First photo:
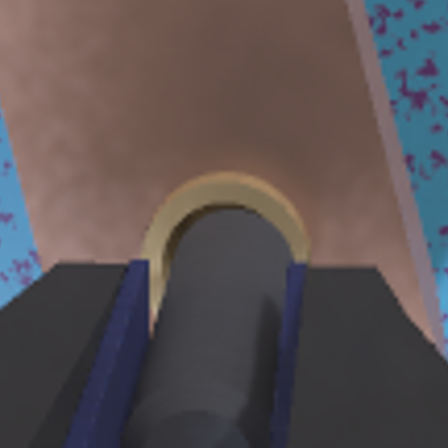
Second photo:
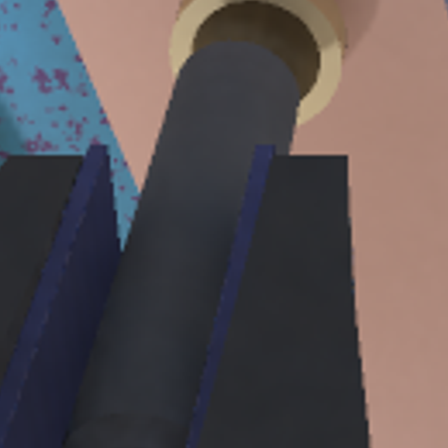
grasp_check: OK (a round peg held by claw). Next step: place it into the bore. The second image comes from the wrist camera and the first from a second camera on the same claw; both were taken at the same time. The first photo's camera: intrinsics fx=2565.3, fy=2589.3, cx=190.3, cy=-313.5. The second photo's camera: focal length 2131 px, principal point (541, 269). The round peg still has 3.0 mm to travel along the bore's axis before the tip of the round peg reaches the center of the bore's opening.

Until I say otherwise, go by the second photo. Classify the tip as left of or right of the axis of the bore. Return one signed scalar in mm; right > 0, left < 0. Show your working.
Tip at (239, 88), bore at (255, 58)
Gap along the axis ≈ 3.0 mm
Pushed straight in, it lands at (244, 66)
Its miss has a component of 9.4 px left
Scale that way ≈ 14.72 px/mm
Offset = 9.4 / 14.72 = 0.6 mm
=> -0.6

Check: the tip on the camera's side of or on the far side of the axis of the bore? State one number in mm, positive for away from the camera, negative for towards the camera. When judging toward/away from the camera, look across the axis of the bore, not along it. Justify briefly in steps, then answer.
The second photo: tip at (239, 88), bore at (255, 58)
The first photo: tip at (234, 266), bore at (224, 266)
Let g be the gap along the axis, d the offset away from the second photo's camera, and s the offset to the right in the second photo
s ≈ -0.6 mm
In the second photo it looks 2.2 mm out along the axis: 0.49 g + 0.87 d = 2.2
In the first photo it looks -0.2 mm out along the axis: 0.21 g - 0.98 d - 0.03 s = -0.2
Solving: g = 3.0 mm, d = 0.9 mm
=> 0.9

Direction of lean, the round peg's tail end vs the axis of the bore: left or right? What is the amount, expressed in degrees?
Left, 1°

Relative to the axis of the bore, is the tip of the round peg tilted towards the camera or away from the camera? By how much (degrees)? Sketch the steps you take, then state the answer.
If it were straight, the round peg would be seen about 30° from end-on
It's seen about 29° from end-on
Its tail end leans 30 - 29 = 1° towards the camera, so its tip points away from the camera
=> Away, 1°

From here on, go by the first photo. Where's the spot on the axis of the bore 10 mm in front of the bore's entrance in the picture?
(216, 298)

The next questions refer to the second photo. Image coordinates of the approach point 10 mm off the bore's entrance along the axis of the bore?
(239, 132)

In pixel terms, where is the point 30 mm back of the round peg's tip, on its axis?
(175, 338)

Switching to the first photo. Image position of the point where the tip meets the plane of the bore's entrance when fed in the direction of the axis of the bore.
(236, 257)
